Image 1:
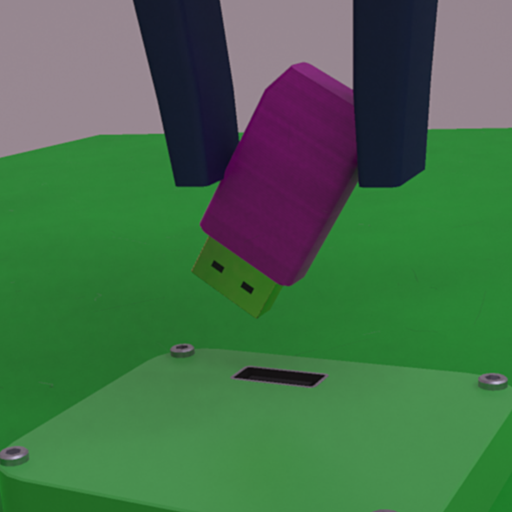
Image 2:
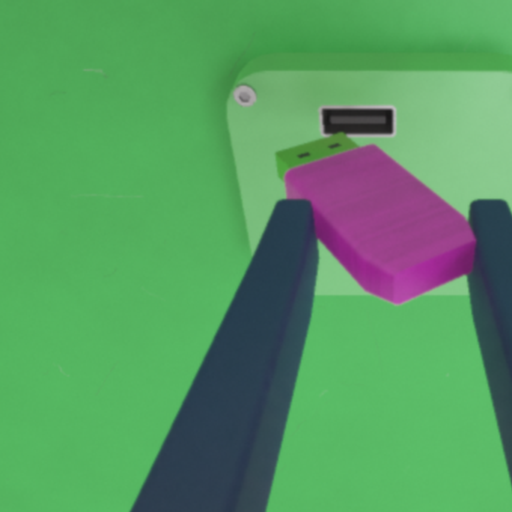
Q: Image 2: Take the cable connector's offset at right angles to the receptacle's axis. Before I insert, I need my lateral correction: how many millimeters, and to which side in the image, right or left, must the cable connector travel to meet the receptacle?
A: 9.4 mm, right
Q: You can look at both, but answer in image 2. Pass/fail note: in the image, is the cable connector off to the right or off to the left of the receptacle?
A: Off to the left
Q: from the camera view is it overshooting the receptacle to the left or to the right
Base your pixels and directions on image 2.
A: to the left
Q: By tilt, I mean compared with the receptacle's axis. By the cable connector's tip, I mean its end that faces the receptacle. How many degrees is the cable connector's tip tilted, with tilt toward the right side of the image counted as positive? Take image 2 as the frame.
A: -32°
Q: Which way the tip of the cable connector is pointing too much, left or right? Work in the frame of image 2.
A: It points too much to the left.
